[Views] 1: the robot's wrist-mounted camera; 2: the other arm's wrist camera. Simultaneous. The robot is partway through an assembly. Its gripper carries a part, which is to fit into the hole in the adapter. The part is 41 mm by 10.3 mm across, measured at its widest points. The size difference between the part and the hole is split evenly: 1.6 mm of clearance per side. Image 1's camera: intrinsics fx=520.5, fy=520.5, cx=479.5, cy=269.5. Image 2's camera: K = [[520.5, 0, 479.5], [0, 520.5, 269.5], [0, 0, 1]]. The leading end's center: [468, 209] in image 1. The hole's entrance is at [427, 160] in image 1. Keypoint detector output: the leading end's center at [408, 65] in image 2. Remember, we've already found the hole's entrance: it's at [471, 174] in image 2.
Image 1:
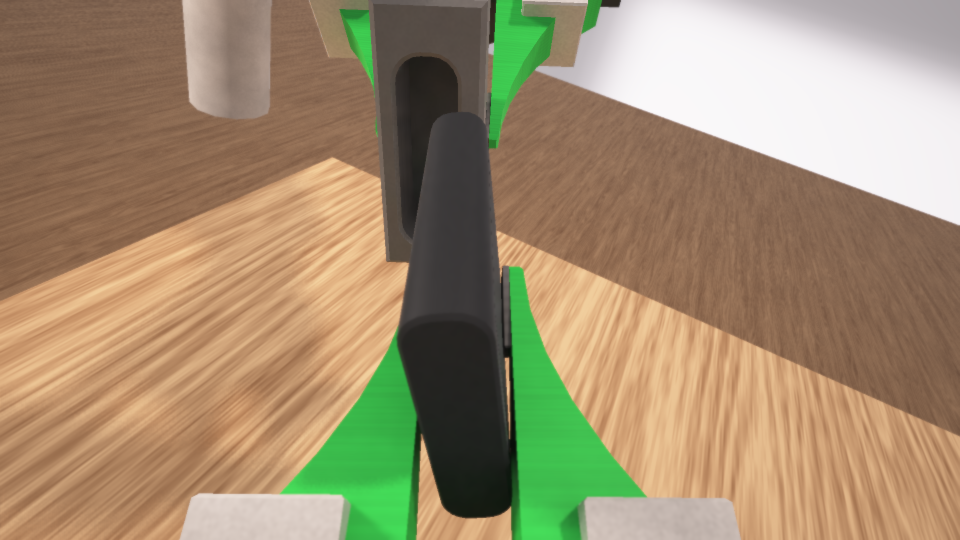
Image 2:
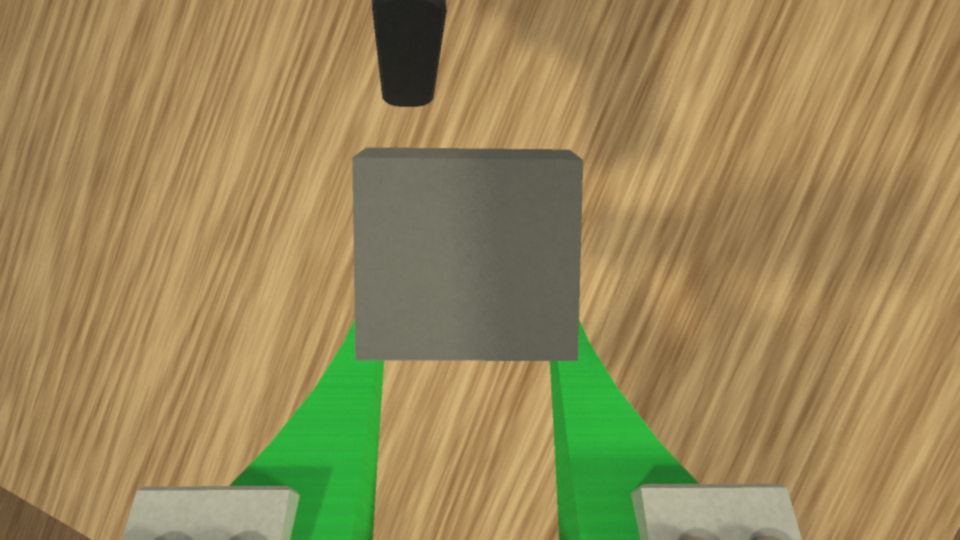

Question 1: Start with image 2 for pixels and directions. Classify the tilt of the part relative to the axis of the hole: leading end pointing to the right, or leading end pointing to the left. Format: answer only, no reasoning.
right

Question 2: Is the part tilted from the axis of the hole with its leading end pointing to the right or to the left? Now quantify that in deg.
right, 3°

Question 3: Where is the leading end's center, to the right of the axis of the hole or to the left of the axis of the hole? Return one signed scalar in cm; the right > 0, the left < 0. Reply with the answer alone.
-1.05

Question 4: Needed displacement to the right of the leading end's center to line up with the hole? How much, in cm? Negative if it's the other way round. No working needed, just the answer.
+1.05

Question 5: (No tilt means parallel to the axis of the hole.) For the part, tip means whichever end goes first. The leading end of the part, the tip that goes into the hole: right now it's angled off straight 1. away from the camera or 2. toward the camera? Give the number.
2

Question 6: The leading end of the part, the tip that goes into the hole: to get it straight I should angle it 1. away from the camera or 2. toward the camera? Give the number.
1

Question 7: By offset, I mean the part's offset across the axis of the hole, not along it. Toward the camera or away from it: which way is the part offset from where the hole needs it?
Away

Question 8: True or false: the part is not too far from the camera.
False

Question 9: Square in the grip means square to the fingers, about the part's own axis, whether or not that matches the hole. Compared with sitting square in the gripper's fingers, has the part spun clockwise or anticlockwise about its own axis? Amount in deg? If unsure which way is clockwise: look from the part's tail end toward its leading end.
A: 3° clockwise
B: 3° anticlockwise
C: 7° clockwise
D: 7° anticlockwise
D

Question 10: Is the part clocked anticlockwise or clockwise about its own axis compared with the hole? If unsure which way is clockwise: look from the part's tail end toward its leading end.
anticlockwise

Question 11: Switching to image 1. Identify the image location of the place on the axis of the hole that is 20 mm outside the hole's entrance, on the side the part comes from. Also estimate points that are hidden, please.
[414, 193]

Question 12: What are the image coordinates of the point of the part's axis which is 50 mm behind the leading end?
[464, 418]

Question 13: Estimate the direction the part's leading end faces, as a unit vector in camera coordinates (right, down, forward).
[-0.01, -0.62, 0.78]

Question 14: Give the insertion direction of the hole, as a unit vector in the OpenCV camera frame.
[0.04, -0.51, 0.86]

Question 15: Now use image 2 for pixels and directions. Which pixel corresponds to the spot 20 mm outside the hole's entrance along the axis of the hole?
[472, 50]

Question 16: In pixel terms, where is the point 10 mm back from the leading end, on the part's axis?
[406, 7]

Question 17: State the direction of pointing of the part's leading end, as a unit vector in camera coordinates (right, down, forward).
[0.05, 1.00, -0.04]

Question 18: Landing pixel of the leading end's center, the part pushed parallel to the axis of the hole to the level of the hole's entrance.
[409, 175]

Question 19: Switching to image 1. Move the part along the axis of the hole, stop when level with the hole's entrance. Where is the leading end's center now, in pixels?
[473, 176]
